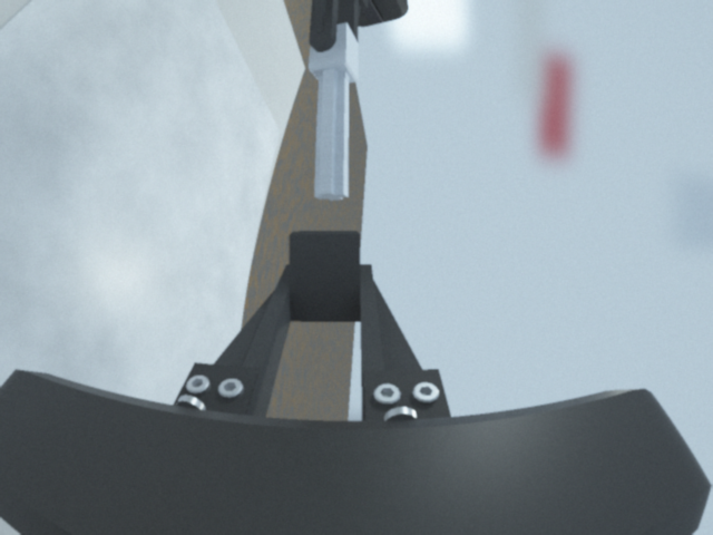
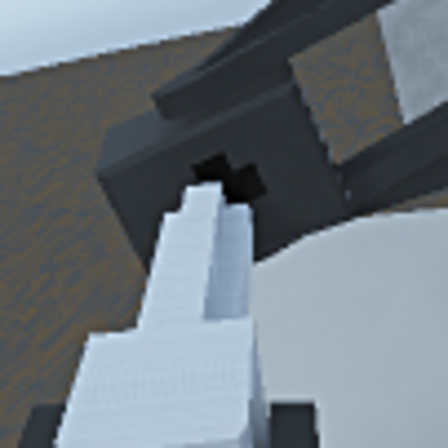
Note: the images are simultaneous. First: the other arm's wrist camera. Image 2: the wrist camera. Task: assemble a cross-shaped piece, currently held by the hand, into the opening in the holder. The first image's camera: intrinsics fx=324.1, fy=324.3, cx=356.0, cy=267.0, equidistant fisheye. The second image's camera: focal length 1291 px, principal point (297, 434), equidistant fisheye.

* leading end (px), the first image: (331, 196)
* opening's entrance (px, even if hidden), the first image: (329, 233)
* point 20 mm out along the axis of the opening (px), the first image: (329, 180)
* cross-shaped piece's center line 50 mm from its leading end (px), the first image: (333, 84)
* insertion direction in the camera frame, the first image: [0.00, 1.00, 0.06]
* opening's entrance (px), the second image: (224, 194)
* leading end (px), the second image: (209, 224)
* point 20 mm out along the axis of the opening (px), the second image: (226, 234)
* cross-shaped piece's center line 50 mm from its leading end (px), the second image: (186, 377)
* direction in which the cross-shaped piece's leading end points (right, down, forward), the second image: [-0.01, -0.47, 0.88]
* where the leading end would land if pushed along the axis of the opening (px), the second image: (209, 197)
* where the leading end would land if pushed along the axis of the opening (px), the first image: (331, 233)
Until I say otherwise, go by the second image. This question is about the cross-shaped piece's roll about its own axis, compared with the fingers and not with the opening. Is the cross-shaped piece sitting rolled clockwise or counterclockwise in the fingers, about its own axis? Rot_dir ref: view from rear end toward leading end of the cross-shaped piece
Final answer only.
counterclockwise
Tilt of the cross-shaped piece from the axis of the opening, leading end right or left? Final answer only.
right
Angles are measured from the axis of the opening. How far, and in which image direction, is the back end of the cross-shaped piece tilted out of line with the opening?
3° to the left
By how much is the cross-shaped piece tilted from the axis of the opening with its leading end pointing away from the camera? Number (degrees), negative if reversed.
-1
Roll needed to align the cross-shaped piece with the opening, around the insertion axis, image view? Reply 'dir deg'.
ccw 18
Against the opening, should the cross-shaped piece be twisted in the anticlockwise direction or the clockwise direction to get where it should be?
anticlockwise
